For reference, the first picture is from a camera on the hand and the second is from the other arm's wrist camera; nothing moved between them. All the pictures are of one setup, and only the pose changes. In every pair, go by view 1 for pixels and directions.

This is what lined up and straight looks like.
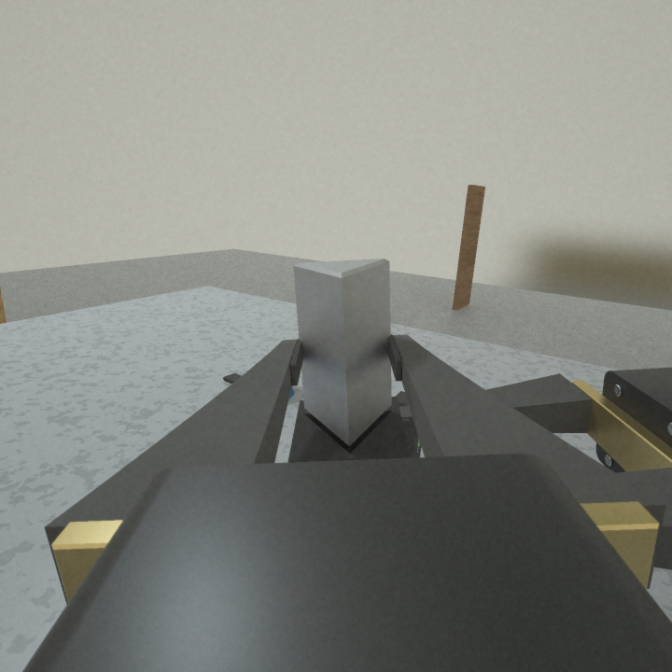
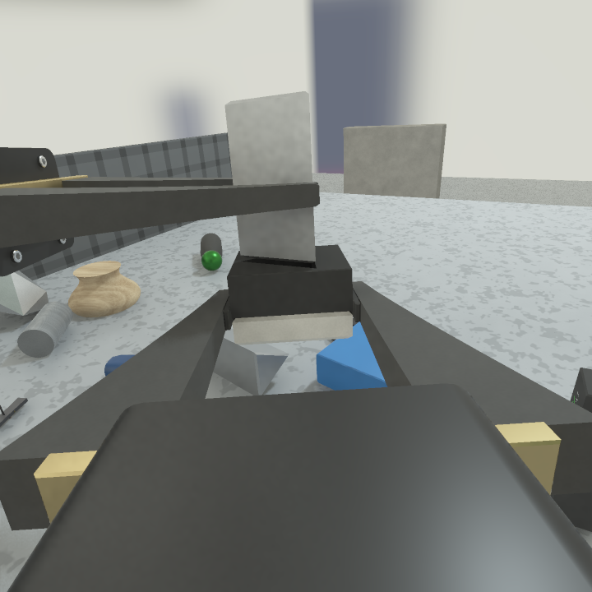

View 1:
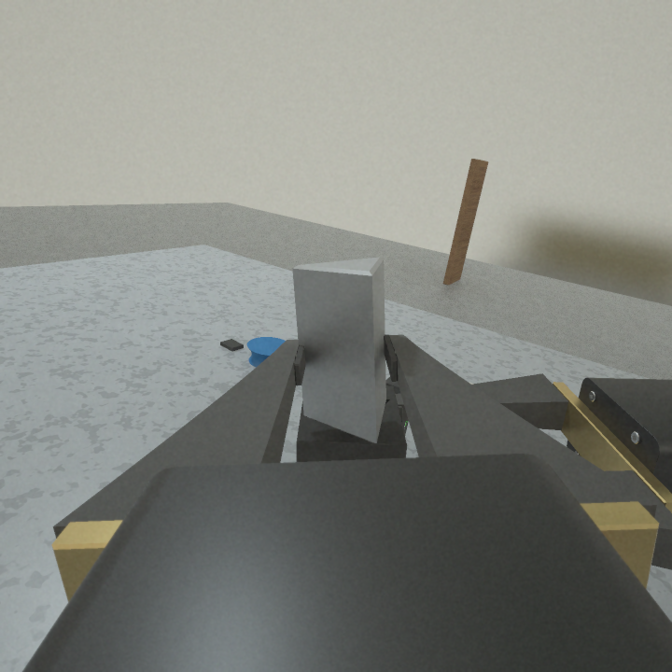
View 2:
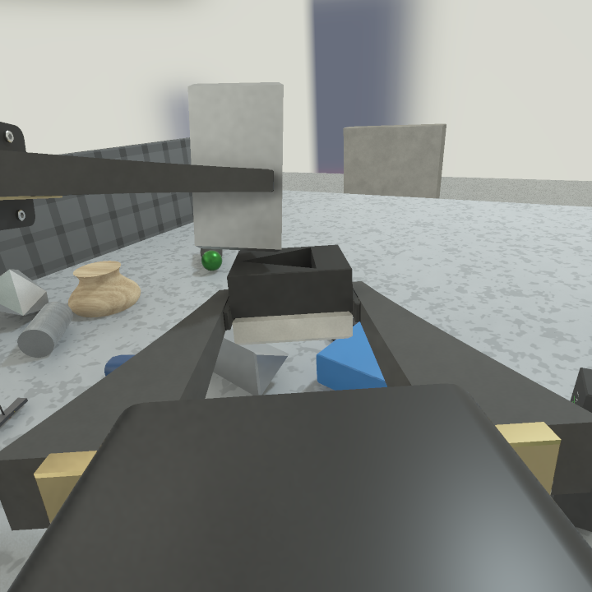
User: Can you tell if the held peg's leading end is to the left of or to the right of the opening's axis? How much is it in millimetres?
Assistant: 2.3 mm right
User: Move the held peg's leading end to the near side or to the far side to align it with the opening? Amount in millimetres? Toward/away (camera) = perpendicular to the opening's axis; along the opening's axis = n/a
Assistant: 18.6 mm to the far side
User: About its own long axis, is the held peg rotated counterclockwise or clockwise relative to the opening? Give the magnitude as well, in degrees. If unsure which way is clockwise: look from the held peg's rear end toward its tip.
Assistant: 19° counterclockwise
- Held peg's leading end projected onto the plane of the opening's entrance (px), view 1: (354, 434)

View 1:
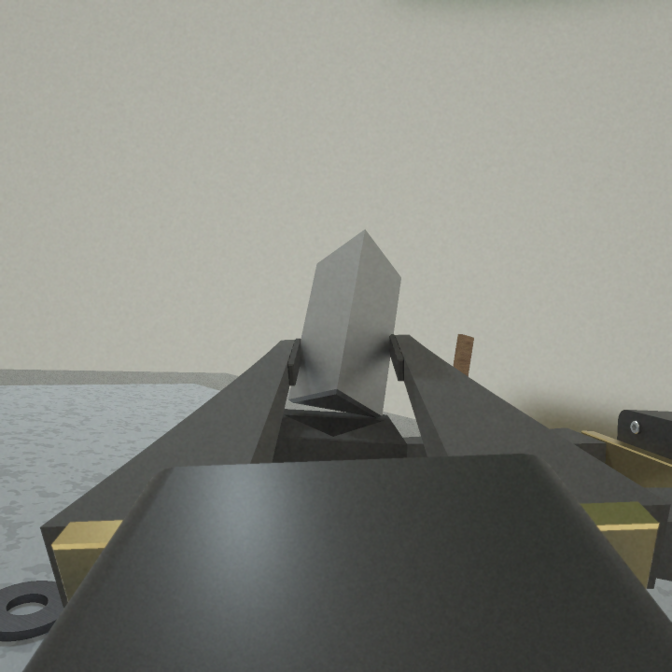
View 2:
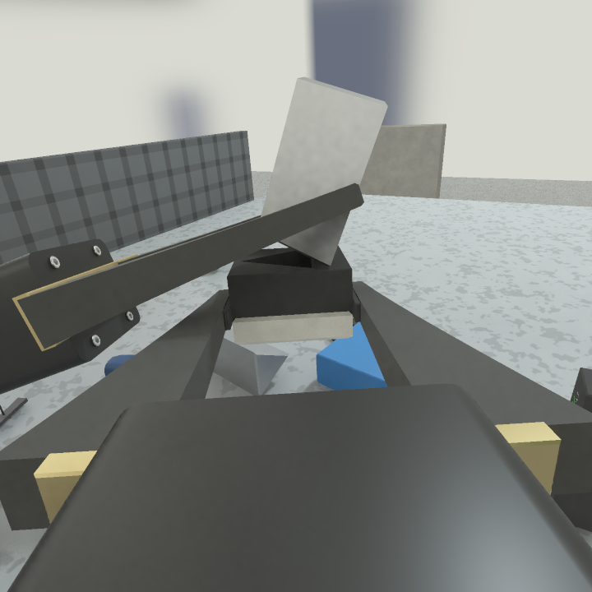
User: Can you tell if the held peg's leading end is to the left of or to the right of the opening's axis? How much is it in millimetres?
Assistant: 0.1 mm right
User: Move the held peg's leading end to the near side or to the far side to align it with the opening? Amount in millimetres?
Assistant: 6.7 mm to the near side
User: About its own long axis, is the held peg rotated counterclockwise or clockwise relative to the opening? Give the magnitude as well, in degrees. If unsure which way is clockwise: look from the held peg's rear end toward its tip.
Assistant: 1° clockwise
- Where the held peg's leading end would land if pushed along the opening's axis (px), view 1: (334, 419)
